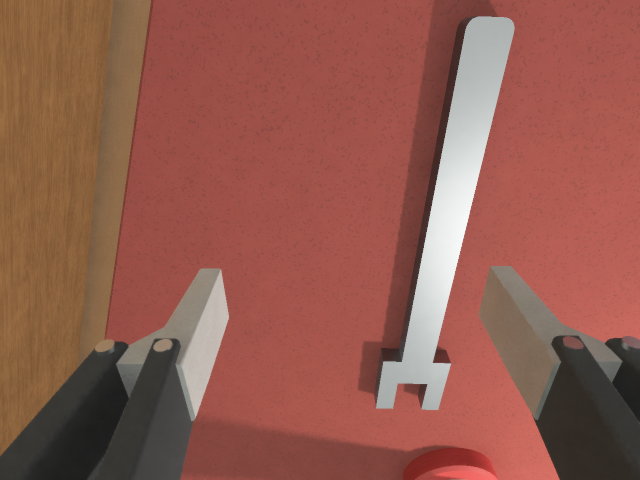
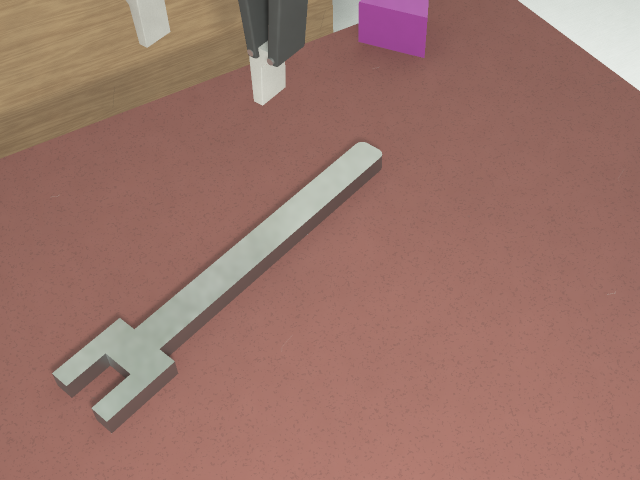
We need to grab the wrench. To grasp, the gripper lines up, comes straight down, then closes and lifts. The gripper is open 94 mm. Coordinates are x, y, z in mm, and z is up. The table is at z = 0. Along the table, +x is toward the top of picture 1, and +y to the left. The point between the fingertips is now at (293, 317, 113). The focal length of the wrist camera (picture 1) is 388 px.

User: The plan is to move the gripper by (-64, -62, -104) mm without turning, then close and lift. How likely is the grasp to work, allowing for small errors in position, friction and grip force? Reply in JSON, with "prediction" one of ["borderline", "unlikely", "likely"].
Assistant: {"prediction": "likely"}

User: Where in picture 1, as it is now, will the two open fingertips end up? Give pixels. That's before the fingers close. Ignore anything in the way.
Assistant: (361, 276) and (501, 275)

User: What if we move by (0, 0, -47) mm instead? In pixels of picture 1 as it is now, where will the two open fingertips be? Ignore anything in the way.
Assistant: (247, 233) and (447, 231)

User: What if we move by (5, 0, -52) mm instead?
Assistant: (248, 218) and (446, 215)

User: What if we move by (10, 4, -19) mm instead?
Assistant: (221, 245) and (460, 242)

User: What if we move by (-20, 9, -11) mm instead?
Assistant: (214, 316) and (441, 314)

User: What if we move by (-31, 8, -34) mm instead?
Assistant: (232, 302) and (429, 301)

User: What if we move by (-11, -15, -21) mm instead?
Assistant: (273, 283) and (495, 281)
